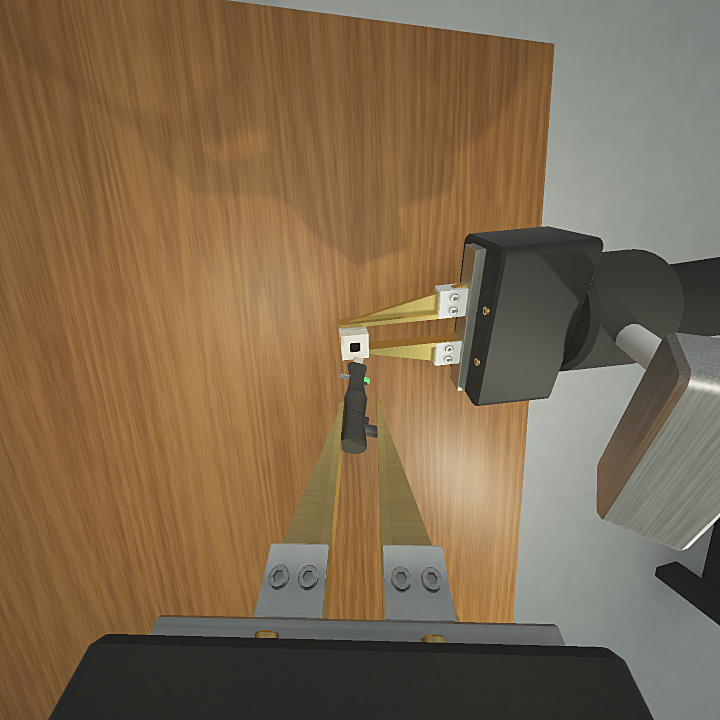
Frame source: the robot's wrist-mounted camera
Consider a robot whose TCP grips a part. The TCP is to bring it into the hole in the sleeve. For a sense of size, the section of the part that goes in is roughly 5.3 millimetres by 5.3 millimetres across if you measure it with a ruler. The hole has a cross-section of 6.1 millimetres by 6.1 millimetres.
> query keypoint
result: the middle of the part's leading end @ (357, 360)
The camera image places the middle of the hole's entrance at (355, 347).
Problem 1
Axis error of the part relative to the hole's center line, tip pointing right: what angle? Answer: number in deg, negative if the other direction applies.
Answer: 10

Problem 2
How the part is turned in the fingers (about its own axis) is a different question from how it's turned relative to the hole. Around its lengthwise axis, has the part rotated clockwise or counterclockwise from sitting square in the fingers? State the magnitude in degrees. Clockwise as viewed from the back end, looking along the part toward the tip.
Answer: Can't tell exactly from this view: probably between 27 degrees clockwise and 4 degrees counterclockwise. I'd look again from closer, or from another side.

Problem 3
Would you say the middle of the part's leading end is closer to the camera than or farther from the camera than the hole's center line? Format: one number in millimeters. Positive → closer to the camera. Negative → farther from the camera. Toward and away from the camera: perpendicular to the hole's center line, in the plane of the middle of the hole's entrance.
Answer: -3

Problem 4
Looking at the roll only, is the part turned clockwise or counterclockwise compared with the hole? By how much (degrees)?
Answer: Hard to tell from this view: somewhere between 30 degrees clockwise and 0 degrees. A closer look or another angle would help.

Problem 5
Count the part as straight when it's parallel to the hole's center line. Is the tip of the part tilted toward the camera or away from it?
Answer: toward
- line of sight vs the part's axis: 38 degrees
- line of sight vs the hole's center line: 30 degrees
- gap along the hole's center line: 10 mm
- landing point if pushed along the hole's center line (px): (355, 352)
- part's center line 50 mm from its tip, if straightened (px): (373, 422)
